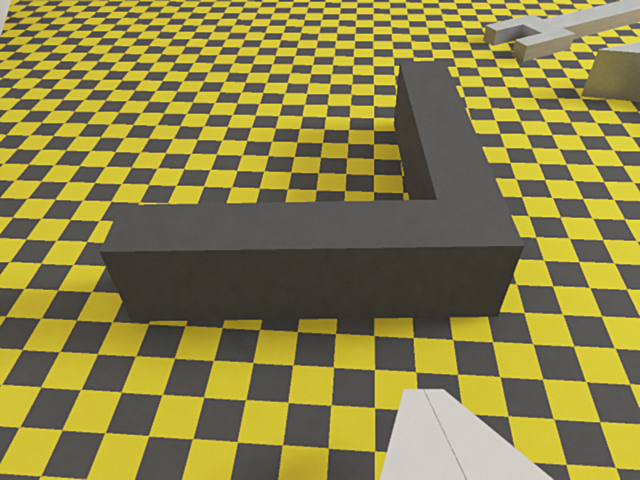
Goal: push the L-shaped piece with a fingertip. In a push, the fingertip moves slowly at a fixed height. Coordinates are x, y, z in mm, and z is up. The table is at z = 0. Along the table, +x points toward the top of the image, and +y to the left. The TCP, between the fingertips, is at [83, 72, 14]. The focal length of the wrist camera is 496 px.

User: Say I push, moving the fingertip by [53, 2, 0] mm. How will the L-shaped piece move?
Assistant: It slides along with almost no turn.

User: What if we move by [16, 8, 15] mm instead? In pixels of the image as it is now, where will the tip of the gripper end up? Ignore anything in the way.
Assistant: [384, 307]
